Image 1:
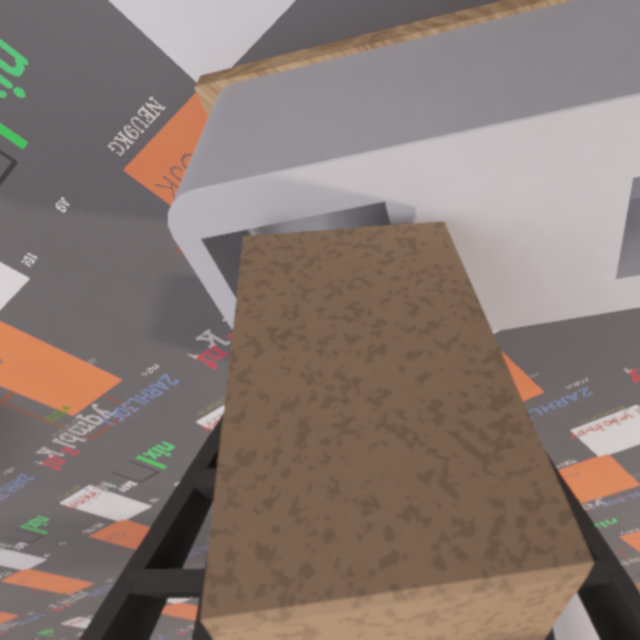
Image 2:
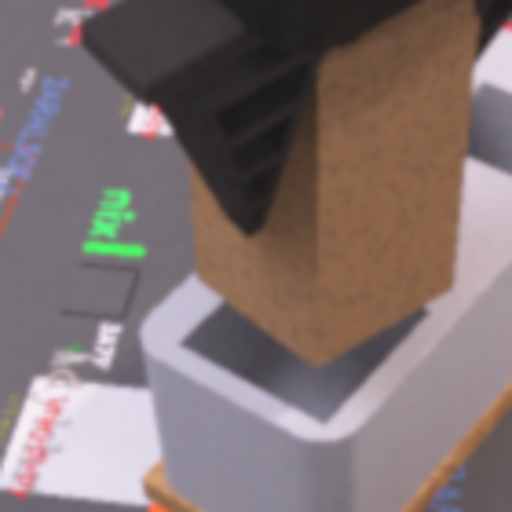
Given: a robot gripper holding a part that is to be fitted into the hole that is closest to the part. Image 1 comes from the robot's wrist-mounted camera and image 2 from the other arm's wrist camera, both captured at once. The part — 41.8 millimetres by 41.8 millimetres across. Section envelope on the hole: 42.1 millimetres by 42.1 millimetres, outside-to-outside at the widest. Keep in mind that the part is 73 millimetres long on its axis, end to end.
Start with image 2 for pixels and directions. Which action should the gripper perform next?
Swing the part's tail end 7° closer to the camera, pivoting on its tip. Roll it 12° counterclockwise, as seen from its tail end. Move the part 5 mm left and 6 mm closer to the camera. Then guide it straight in.
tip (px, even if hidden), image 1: [349, 302]
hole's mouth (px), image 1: [318, 288]
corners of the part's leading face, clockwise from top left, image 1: [248, 237], [438, 222], [427, 353], [275, 368]
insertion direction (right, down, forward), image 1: [-0.04, -0.73, 0.68]
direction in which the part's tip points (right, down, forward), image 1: [-0.13, -0.67, 0.73]
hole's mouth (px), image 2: [304, 327]
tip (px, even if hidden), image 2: [324, 287]
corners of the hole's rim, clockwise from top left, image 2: [177, 344], [286, 240], [431, 311], [325, 425]
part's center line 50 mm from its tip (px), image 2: [326, 92]
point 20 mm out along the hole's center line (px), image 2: [302, 265]
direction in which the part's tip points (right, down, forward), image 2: [0.02, 0.72, 0.69]
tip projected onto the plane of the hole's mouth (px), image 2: [324, 307]
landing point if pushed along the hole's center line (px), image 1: [349, 283]
